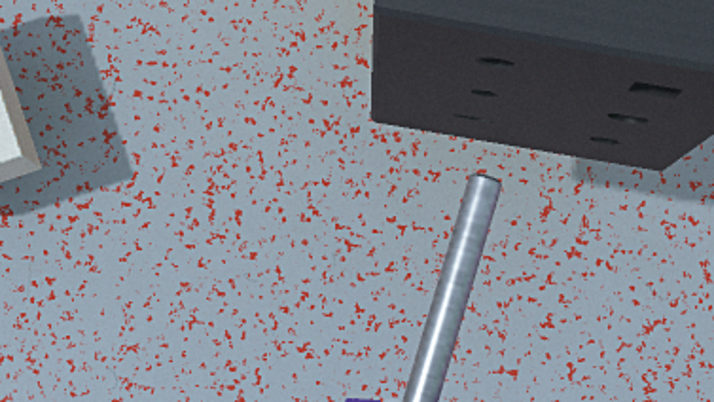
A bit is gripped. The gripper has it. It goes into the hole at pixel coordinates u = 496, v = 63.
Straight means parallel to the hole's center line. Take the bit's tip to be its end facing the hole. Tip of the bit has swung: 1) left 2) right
2
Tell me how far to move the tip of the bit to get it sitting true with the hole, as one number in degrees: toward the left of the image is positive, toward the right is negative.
7°
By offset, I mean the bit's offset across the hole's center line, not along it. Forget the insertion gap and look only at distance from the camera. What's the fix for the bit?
Move it away from the camera.
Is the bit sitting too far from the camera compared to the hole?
No
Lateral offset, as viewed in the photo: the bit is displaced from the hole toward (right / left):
Right
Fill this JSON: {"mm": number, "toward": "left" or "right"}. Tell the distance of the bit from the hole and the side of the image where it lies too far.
{"mm": 1.1, "toward": "right"}
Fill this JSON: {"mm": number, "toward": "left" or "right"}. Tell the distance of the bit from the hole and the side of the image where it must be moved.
{"mm": 1.1, "toward": "left"}
